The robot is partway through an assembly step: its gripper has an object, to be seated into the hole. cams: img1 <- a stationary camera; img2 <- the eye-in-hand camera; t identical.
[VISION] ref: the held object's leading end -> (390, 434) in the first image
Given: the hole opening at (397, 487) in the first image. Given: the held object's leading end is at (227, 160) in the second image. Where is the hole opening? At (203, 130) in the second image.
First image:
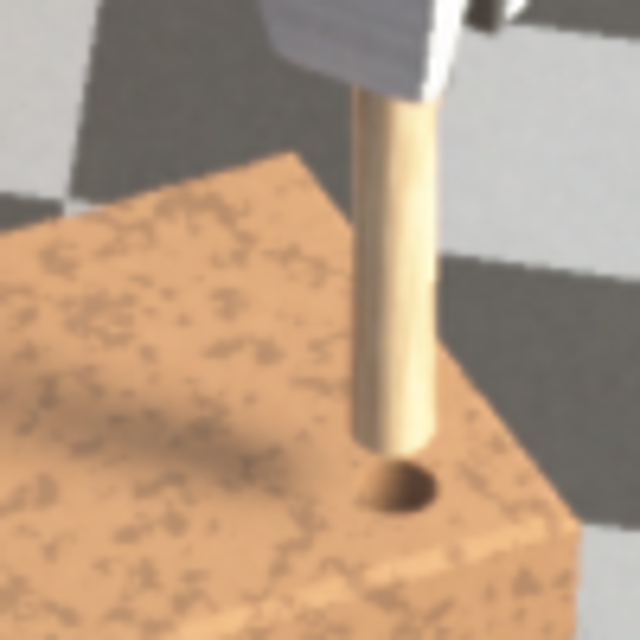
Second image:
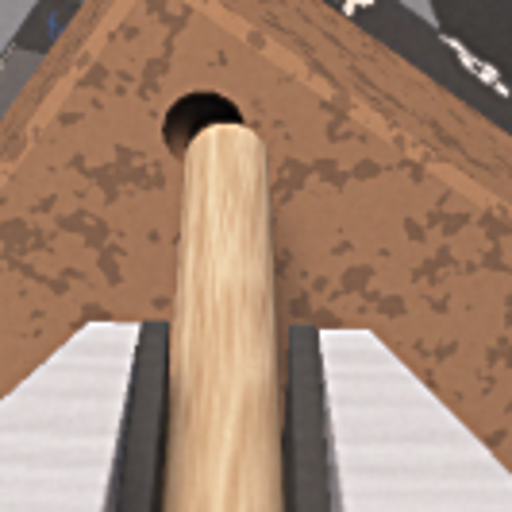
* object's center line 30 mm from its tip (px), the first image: (393, 135)
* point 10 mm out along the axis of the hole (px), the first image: (401, 392)
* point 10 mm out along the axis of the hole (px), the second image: (200, 175)
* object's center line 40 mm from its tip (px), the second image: (224, 429)
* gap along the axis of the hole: 7.1 mm
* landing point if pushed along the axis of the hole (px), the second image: (228, 128)
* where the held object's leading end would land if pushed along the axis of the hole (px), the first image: (387, 502)
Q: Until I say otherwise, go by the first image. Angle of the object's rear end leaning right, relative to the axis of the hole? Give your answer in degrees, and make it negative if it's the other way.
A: -1
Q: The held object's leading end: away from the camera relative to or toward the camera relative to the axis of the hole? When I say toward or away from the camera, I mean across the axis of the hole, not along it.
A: toward
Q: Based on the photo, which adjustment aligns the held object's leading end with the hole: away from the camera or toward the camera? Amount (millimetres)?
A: away, 1.9 mm
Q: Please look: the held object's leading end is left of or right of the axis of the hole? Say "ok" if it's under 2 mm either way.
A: ok
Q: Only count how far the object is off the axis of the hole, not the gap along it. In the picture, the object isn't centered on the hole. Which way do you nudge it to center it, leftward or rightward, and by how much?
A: Rightward, 0.8 mm
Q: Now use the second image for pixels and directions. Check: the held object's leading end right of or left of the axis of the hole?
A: right
